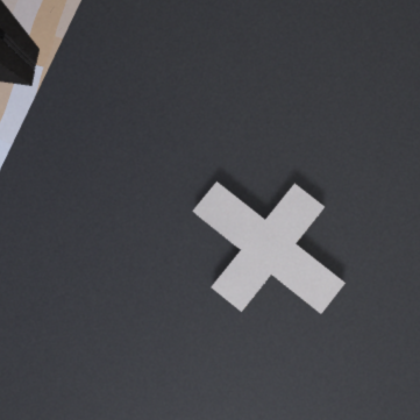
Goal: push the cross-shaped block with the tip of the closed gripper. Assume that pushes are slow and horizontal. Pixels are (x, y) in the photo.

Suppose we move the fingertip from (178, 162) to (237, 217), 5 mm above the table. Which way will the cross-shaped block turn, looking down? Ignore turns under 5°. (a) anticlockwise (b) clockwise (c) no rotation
c
